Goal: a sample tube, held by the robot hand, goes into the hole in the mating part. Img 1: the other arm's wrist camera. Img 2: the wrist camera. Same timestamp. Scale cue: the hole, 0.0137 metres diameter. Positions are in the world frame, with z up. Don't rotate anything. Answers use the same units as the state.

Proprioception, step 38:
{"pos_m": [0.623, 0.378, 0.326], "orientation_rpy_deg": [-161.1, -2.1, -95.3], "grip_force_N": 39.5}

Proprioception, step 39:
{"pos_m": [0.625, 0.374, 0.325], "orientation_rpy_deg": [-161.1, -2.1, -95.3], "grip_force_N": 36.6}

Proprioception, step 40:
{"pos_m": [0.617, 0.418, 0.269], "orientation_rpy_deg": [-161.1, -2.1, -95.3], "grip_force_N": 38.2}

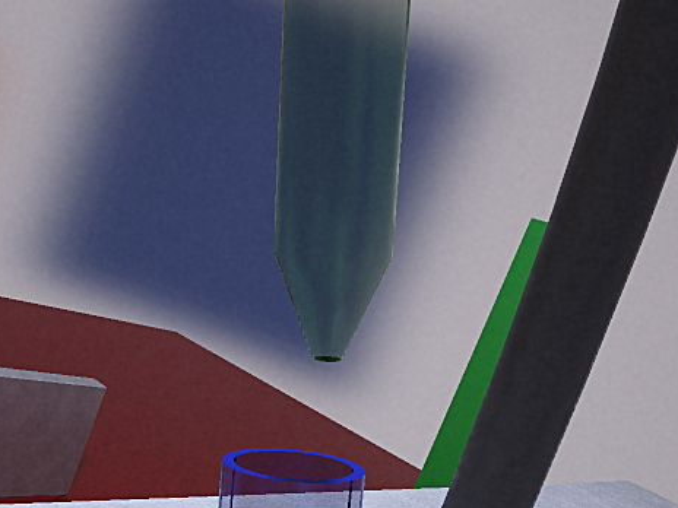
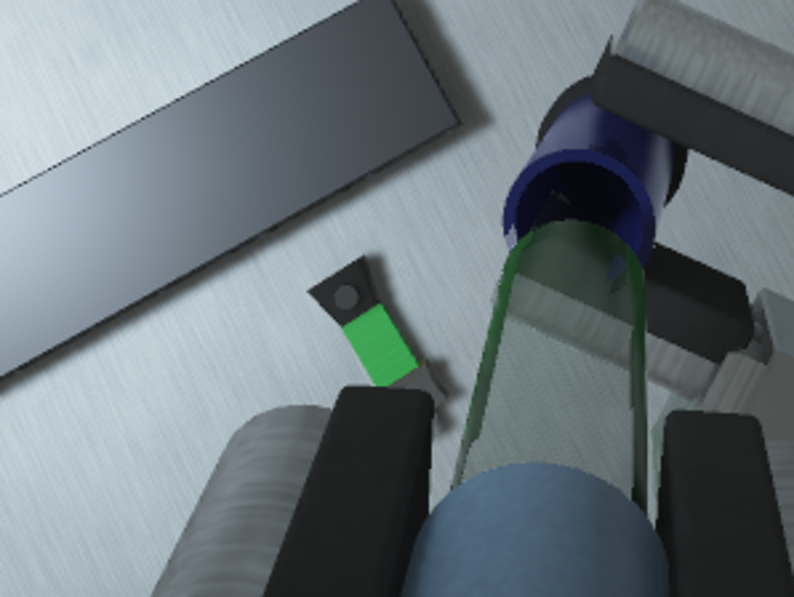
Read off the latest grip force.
38.2 N

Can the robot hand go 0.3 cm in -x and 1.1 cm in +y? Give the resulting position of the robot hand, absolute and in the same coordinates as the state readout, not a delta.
[0.614, 0.429, 0.269]

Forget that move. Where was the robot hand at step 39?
[0.625, 0.374, 0.325]
